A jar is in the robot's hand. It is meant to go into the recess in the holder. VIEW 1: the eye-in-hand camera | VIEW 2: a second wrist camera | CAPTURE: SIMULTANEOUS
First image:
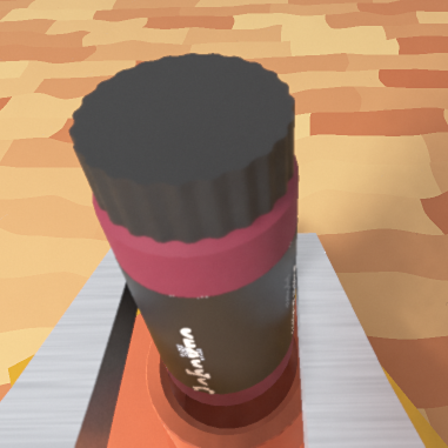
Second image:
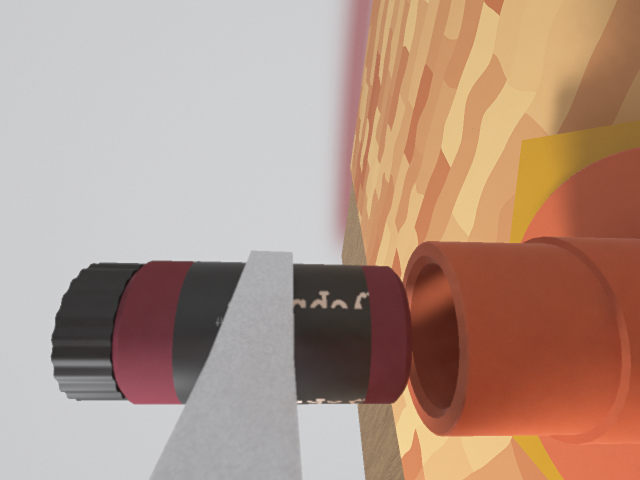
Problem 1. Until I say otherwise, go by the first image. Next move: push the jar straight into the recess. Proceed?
Yes. It's lined up and straight, so push it straight in.
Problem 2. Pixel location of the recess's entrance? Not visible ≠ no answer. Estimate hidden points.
x=232, y=352
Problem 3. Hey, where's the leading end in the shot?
x=229, y=338
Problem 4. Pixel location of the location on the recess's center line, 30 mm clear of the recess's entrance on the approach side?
x=221, y=299
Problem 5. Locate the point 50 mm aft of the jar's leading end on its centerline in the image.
x=207, y=223
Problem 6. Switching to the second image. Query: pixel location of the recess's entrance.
x=424, y=332
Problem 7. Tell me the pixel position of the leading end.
x=393, y=331
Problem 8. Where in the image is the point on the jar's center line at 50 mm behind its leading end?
x=206, y=329
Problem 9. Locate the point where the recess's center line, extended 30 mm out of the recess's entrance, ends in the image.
x=315, y=331
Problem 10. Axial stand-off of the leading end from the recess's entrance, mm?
8.6 mm
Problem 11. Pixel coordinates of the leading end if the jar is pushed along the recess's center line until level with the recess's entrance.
x=424, y=332
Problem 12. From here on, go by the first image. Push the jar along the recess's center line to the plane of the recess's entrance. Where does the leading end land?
x=231, y=351
